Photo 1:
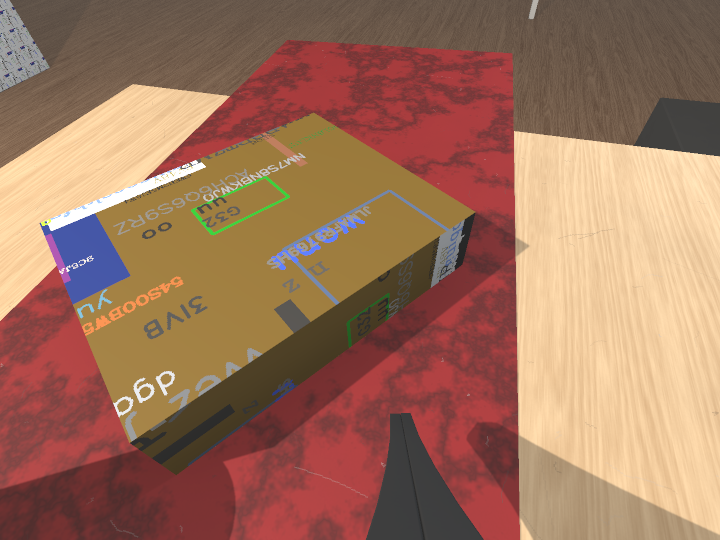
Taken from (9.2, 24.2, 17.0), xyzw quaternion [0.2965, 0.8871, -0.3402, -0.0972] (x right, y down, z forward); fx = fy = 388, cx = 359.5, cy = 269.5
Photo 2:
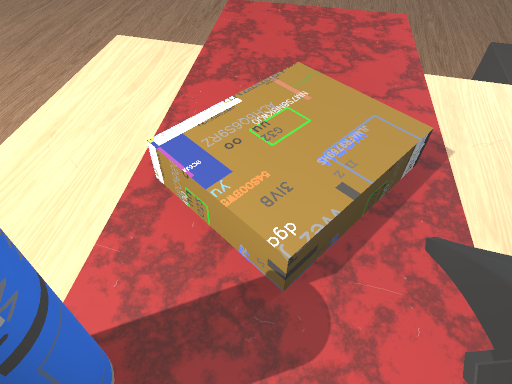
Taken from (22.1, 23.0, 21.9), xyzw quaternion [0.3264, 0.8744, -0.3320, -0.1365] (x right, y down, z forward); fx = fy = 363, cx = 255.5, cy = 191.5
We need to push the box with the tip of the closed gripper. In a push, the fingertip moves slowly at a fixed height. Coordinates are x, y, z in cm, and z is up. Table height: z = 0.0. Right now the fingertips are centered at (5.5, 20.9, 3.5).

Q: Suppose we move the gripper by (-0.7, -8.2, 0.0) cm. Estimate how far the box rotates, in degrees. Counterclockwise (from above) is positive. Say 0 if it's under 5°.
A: 0

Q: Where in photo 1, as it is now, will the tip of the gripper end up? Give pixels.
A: (296, 271)

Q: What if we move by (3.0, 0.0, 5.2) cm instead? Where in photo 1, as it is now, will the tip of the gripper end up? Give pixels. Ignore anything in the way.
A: (305, 416)

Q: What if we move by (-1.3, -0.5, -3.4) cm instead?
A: (410, 423)

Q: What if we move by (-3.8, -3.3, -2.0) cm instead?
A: (413, 330)

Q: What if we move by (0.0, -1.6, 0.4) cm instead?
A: (371, 381)
